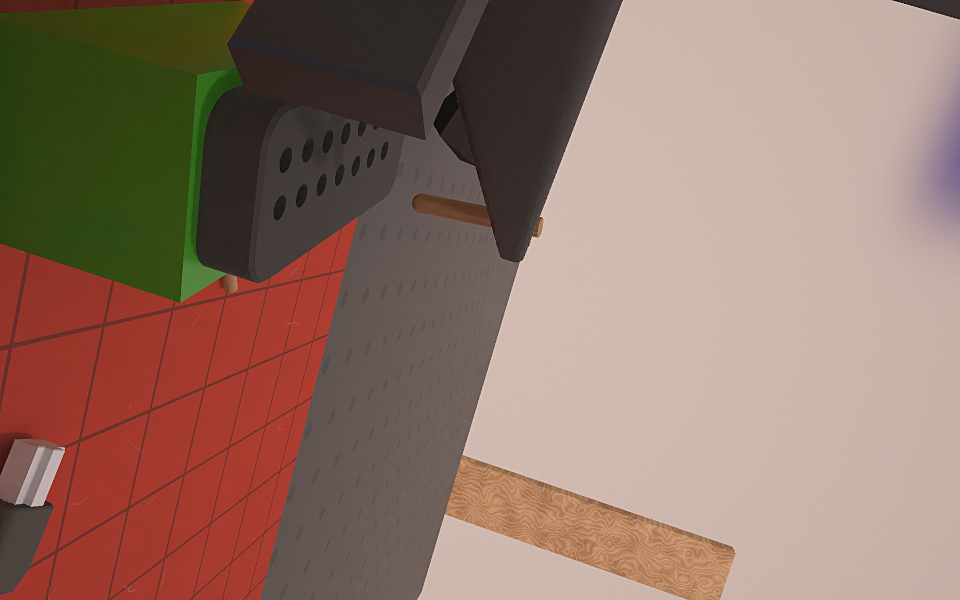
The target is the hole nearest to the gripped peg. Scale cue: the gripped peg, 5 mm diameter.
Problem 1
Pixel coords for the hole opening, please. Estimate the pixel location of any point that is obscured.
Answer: (339, 175)

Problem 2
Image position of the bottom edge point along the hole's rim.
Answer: (336, 185)

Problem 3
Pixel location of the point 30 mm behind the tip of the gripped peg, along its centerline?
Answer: (527, 224)

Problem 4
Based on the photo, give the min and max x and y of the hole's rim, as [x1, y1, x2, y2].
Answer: [334, 164, 344, 185]

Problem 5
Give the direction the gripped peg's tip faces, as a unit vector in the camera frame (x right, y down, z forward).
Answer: [-0.94, -0.22, 0.24]

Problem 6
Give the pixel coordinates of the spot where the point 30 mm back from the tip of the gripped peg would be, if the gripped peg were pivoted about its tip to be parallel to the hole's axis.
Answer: (526, 235)

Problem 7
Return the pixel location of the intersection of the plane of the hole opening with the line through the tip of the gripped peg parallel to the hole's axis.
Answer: (342, 180)

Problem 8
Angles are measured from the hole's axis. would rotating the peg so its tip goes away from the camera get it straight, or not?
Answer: no

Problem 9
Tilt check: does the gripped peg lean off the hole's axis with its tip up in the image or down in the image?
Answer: Down

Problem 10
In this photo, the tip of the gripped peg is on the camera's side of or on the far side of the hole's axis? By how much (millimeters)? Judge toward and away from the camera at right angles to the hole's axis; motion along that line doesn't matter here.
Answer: Far side, 3 mm

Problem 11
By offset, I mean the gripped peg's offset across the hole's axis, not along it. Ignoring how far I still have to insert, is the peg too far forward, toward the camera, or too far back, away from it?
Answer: It's too far back.
